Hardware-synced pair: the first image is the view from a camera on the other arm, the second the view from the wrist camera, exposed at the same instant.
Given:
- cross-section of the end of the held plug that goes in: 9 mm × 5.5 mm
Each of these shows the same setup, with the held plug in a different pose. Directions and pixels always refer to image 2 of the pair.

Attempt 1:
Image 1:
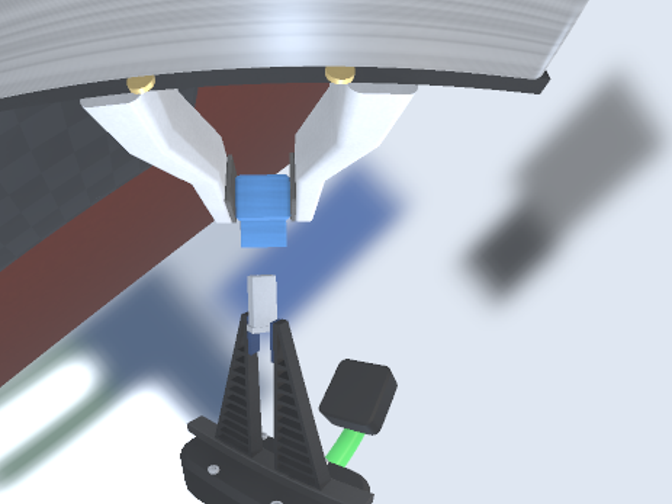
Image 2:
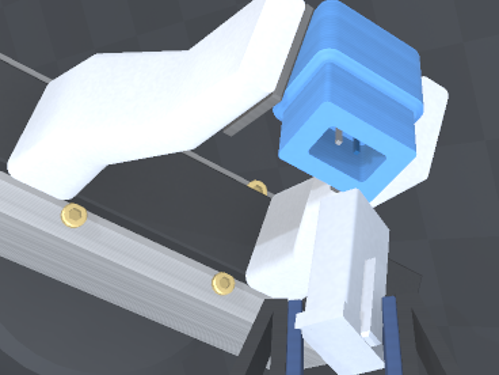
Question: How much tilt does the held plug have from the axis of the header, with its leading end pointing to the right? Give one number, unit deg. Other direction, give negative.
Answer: 4

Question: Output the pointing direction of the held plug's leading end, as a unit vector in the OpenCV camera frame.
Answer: [0.05, -0.70, 0.71]

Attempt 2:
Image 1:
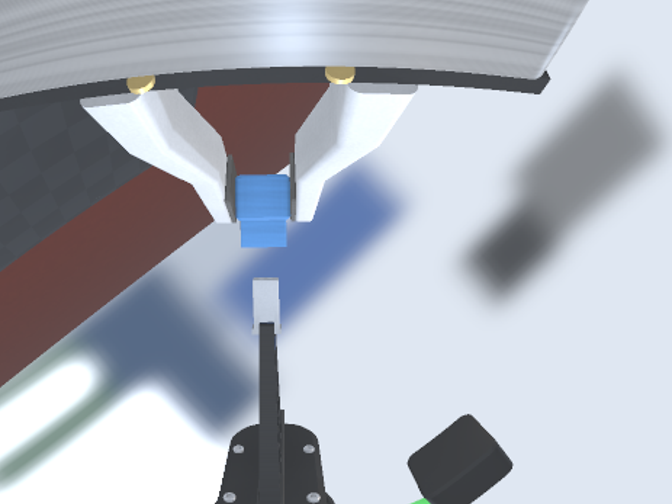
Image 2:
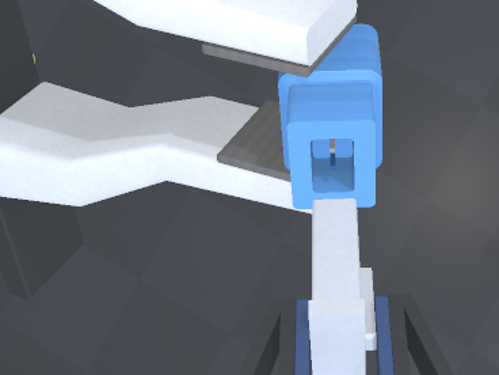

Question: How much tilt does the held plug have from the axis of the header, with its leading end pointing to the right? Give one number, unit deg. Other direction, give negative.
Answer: 0

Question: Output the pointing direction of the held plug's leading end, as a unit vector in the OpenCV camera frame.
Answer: [-0.06, -0.61, 0.79]

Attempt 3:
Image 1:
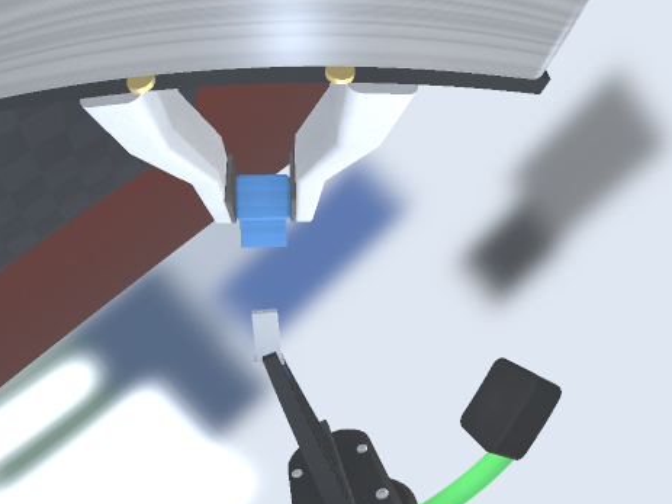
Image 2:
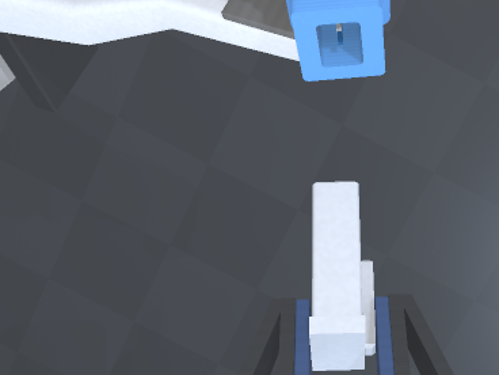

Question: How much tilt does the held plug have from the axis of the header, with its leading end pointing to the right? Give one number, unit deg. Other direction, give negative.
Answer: 2

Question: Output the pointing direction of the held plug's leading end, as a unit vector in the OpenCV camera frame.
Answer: [-0.04, -0.82, 0.57]

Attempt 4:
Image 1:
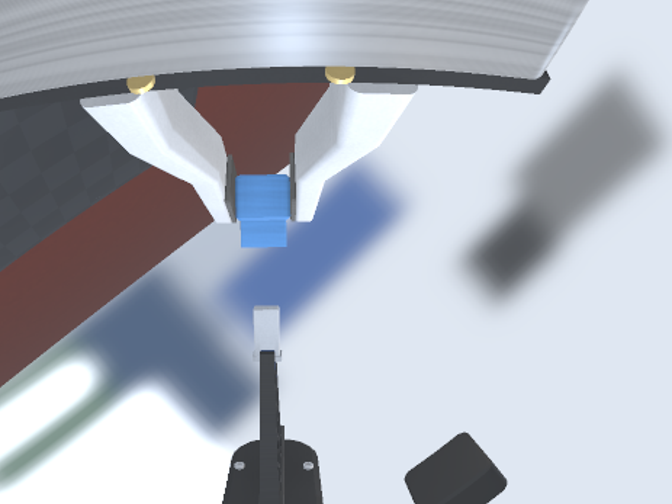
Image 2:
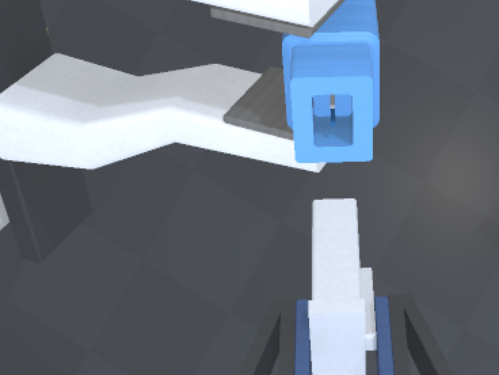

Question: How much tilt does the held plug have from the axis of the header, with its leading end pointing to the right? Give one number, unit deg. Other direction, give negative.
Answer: 0

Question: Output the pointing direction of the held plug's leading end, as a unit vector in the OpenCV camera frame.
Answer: [-0.06, -0.61, 0.79]

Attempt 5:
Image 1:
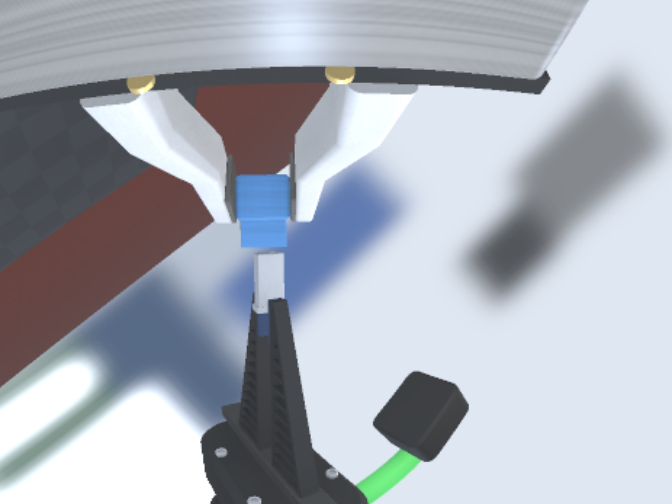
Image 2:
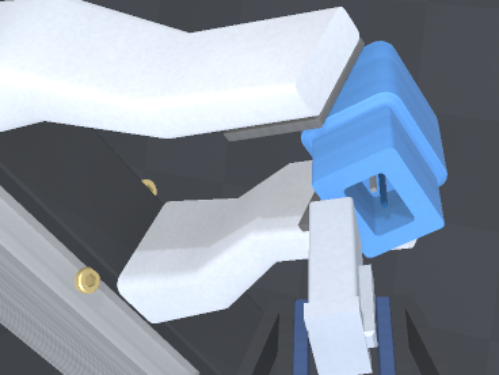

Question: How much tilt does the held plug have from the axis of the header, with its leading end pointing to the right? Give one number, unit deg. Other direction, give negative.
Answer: 0

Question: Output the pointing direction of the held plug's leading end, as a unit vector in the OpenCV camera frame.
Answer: [-0.06, -0.61, 0.79]

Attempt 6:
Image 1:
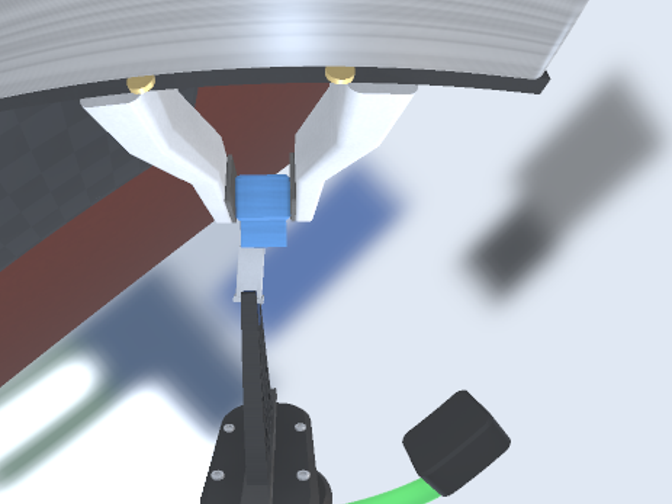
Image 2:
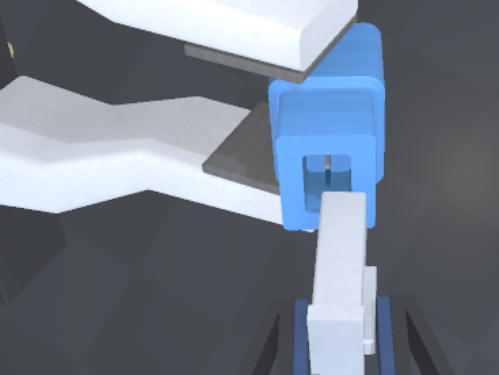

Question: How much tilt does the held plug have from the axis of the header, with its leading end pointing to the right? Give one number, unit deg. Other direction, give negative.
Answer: 3

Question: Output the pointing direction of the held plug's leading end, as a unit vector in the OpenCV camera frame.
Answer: [0.01, -0.70, 0.72]
